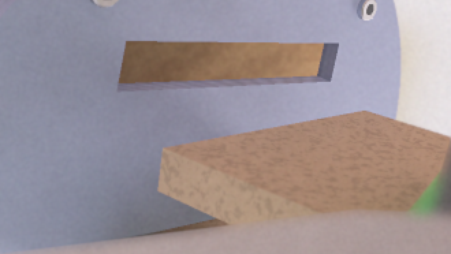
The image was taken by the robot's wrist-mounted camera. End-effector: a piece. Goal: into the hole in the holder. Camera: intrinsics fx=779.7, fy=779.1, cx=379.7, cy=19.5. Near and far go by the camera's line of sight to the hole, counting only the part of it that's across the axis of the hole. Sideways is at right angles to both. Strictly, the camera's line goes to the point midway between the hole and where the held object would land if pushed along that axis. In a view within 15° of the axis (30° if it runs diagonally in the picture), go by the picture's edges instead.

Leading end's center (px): x=276, y=144
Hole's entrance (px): x=243, y=64
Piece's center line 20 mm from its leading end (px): x=385, y=183
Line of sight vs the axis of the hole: 45.8°
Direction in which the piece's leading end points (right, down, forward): [-0.81, -0.18, 0.55]
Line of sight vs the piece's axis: 51.7°
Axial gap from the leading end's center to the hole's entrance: 13.2 mm
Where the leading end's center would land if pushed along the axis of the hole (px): x=219, y=115
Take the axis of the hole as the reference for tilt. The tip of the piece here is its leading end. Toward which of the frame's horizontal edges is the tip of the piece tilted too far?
Toward the bottom edge
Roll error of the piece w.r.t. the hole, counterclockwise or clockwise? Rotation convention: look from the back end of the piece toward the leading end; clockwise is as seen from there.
Counterclockwise
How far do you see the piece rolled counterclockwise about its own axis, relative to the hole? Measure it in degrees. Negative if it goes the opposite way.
1.9
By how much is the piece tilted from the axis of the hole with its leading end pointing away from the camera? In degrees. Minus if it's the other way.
-1.4
